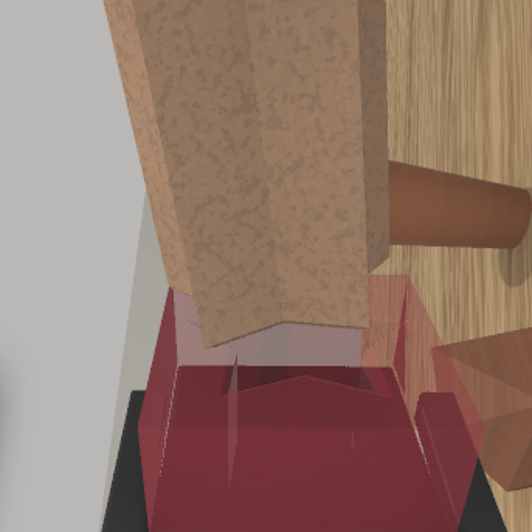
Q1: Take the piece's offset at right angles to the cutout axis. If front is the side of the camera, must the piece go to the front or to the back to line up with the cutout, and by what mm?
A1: To the back, 10.3 mm.
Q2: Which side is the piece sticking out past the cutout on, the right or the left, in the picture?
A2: left
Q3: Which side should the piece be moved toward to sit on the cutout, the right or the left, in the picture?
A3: right
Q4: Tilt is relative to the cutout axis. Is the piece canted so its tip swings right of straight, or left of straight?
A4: Right
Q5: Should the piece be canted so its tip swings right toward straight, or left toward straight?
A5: Left
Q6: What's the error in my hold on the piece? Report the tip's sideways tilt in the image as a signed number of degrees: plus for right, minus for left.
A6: 8.6°
